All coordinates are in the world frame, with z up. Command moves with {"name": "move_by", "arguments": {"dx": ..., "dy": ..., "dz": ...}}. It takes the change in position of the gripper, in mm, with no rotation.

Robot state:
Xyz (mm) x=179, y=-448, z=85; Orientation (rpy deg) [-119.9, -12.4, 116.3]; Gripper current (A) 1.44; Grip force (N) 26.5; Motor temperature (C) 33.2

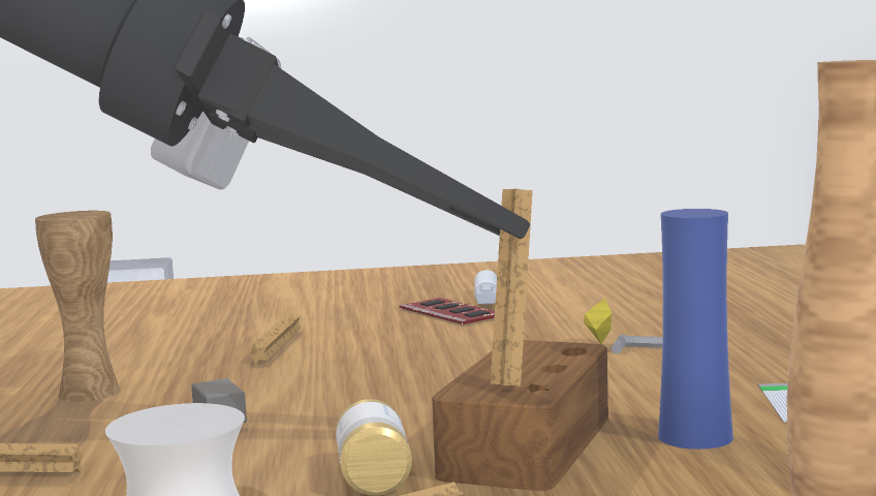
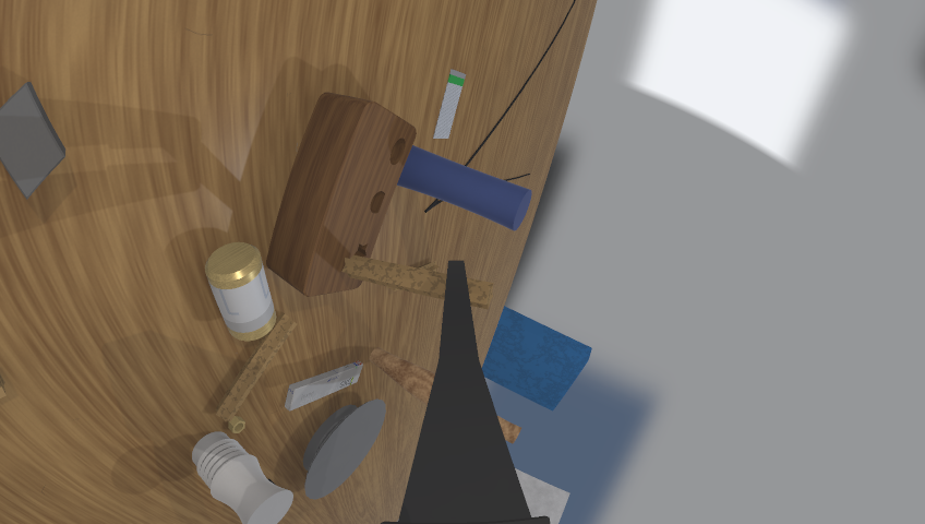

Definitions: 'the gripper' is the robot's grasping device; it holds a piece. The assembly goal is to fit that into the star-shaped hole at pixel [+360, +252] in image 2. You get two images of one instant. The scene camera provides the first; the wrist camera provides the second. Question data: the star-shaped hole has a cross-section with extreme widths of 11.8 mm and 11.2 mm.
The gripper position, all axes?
x=179, y=-448, z=85
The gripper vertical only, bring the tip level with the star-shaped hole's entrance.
{"name": "move_by", "arguments": {"dx": 0, "dy": 0, "dz": -2}}
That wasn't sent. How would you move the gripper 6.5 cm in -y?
{"name": "move_by", "arguments": {"dx": 0, "dy": -65, "dz": 0}}
